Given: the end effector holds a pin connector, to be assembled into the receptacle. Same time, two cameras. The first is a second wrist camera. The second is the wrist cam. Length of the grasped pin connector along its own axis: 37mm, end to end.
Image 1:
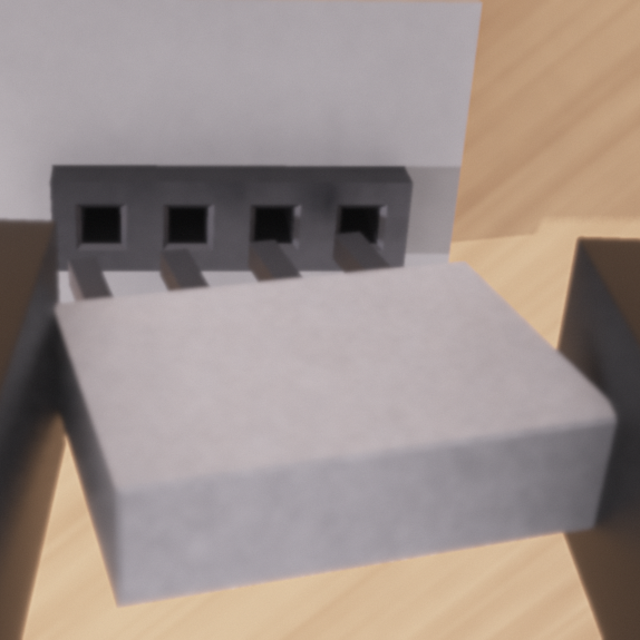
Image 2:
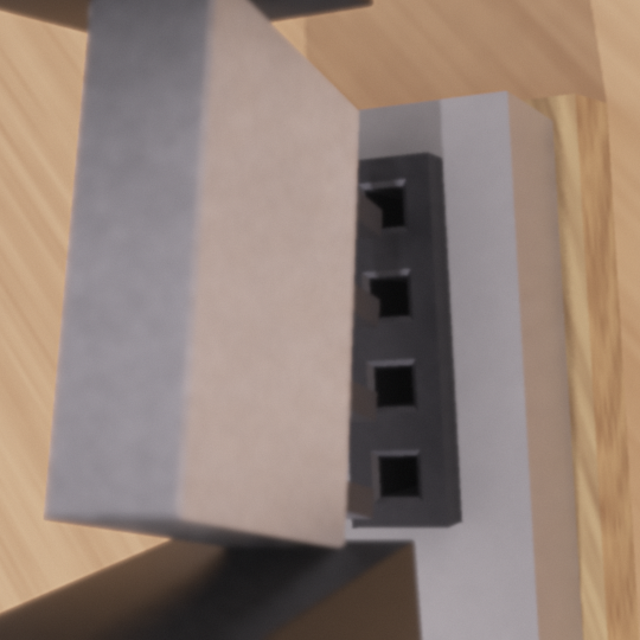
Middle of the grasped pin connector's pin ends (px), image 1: [218, 257]
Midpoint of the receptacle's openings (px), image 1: [231, 227]
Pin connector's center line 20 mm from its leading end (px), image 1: [290, 372]
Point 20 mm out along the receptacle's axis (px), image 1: [248, 333]
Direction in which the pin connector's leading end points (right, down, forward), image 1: [-0.27, -0.47, 0.84]
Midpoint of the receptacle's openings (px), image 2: [389, 341]
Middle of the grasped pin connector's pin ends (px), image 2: [364, 360]
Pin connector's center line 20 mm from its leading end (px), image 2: [259, 304]
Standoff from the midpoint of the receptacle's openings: 6.4 mm
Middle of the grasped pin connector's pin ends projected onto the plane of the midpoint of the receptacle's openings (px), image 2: [390, 359]
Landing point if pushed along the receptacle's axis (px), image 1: [214, 228]

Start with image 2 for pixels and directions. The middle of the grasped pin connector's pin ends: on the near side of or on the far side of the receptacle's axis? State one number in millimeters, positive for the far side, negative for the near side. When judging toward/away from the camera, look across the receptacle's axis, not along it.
-0.1

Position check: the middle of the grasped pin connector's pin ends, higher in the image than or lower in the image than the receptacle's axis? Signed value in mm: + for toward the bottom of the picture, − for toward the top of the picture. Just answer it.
1.6

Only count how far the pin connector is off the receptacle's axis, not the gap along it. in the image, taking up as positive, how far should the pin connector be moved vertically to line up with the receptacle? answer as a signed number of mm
+1.6 mm

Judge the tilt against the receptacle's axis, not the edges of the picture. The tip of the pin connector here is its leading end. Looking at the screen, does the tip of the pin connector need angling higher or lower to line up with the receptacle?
Higher

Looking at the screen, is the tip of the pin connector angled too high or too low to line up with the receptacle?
Too low
